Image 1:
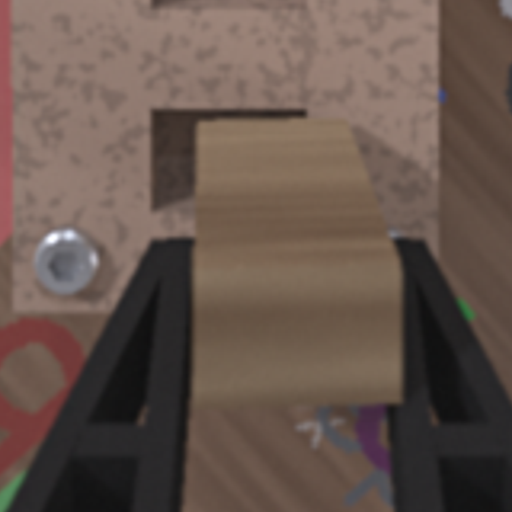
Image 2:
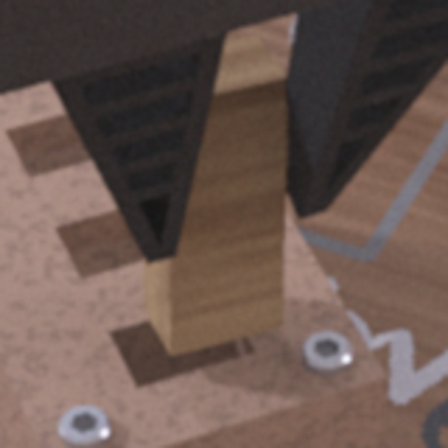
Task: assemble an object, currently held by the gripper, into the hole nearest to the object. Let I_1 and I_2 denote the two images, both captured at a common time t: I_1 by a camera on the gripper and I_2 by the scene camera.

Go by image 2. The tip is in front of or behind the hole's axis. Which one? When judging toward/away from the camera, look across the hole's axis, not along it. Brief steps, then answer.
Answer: Image 2: tip at (213, 319), hole at (181, 342)
Image 1: tip at (272, 169), hole at (229, 161)
Let g be the gap along the axis, d the offset away from image 2's camera, and s the offset to the right in image 2
s ≈ 4.0 mm
In image 2 it looks 2.6 mm out along the axis: 0.69 g + 0.72 d - 0.01 s = 2.6
In image 1 it looks 0.3 mm out along the axis: 0.4 g - 0.89 d + 0.22 s = 0.3
Solving: g = 2.1 mm, d = 1.6 mm
Answer: Behind
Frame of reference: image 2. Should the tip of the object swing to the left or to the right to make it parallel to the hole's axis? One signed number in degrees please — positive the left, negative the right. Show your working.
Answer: Tip at (213, 319)
30 mm back along its center line: (212, 110)
If it were straight, that would be at (207, 130)
The difference has a component of 5.4 px to the right
At about 8.92 px/mm, that's 5.4 / 8.92 = 0.6 mm
Its rear end leans asin(0.6 / 30) = 1° that way, so its tip points to the left
Answer: -1
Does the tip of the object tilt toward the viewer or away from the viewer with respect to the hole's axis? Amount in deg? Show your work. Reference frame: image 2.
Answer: Tip at (213, 319)
30 mm back along its center line: (212, 110)
If it were straight, that would be at (207, 130)
The difference has a component of 21.7 px away from the viewer
At about 5.94 px/mm, that's 21.7 / 5.94 = 3.7 mm
Its rear end leans asin(3.7 / 30) = 7° that way, so its tip points toward the viewer
Answer: Toward, 7 degrees
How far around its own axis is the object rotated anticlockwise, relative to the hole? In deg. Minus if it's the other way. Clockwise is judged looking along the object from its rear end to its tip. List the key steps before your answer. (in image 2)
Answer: Across its tip, its midline runs from (157, 333) to (268, 305)
Matched to the hole, that would run from (157, 333) to (268, 305)
So it's rolled about 0°
Answer: 0
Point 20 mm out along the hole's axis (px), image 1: (218, 265)
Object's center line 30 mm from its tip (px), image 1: (292, 302)
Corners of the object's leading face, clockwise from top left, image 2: (144, 310), (254, 283), (283, 327), (171, 355)
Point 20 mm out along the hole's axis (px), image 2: (176, 221)
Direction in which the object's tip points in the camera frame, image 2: [0.02, 0.72, 0.69]
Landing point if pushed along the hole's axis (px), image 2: (213, 331)
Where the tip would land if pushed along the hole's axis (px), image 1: (272, 159)
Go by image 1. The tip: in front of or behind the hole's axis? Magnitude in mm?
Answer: In front, 0.4 mm
